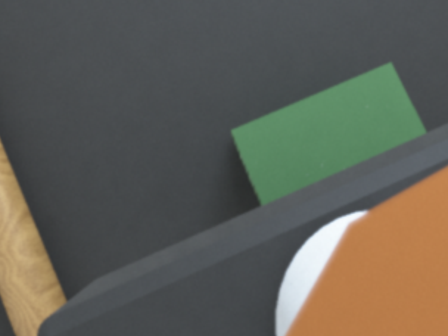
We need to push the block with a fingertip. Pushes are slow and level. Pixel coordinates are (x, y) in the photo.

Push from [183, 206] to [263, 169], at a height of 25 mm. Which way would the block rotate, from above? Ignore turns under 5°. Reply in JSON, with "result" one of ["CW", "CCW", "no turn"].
{"result": "no turn"}

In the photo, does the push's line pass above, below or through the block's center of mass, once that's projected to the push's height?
Through it

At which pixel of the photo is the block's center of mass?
[323, 141]
